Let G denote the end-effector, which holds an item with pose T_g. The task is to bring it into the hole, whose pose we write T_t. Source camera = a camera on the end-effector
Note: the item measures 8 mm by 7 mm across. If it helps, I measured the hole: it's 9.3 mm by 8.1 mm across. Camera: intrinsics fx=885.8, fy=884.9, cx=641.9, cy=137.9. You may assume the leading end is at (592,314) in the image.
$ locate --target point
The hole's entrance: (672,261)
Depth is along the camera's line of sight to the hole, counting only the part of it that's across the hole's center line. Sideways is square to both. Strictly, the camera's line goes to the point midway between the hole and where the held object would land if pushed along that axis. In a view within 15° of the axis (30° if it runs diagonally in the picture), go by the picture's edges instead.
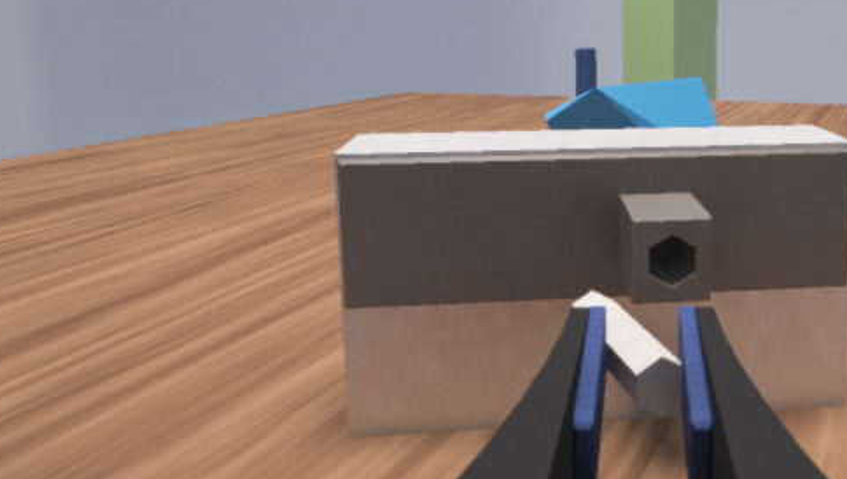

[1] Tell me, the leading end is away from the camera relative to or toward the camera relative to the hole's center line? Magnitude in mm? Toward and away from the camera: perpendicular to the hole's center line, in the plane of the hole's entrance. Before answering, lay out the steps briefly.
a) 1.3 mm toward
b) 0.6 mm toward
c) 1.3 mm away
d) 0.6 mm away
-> Leading end at (592,314), hole at (672,261)
Gap along the axis ≈ 6.1 mm
Pushed straight in, it lands at (590,302)
Its miss has a component of 7.3 px away from the camera
Scale that way ≈ 5.5 px/mm
Offset = 7.3 / 5.5 = 1.3 mm
=> c
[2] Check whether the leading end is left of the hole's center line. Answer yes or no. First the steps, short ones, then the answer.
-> Leading end at (592,314), hole at (672,261)
Gap along the axis ≈ 6.1 mm
Pushed straight in, it lands at (590,302)
Its miss has a component of 91.5 px left
Scale that way ≈ 5.77 px/mm
Offset = 91.5 / 5.77 = 15.9 mm
=> yes
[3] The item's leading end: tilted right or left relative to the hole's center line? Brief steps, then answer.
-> Leading end at (592,314)
30 mm back along its center line: (650,374)
If it were straight, that would be at (610,390)
The difference has a component of 43.4 px right
At about 7.51 px/mm, that's 43.4 / 7.51 = 5.8 mm
Its rear end leans asin(5.8 / 30) = 11° that way, so its leading end points left
=> left
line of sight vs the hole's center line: 19°
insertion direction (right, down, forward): [-0.13, -0.14, 0.98]
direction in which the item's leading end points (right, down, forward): [-0.31, -0.08, 0.95]
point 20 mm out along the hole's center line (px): (694,297)
